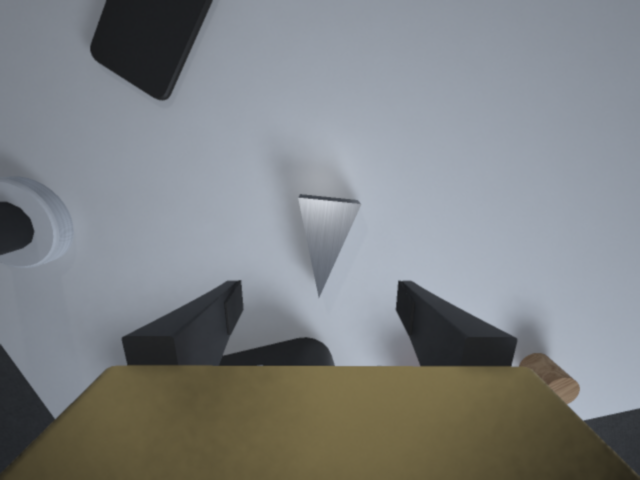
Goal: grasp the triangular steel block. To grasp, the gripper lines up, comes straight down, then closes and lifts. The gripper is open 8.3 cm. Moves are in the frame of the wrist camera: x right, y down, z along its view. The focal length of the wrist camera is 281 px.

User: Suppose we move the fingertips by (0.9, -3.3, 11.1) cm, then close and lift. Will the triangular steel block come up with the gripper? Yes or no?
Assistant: No

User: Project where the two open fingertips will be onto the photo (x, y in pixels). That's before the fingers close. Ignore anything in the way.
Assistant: (285, 236) and (374, 236)

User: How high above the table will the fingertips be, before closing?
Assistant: 3.0 cm

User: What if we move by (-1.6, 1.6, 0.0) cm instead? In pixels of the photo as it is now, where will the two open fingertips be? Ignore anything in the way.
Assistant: (212, 324) and (366, 324)

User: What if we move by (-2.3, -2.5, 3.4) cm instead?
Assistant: (221, 246) and (347, 246)

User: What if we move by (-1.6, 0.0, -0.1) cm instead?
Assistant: (212, 295) and (367, 295)

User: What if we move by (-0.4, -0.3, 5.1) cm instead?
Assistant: (256, 276) and (371, 276)
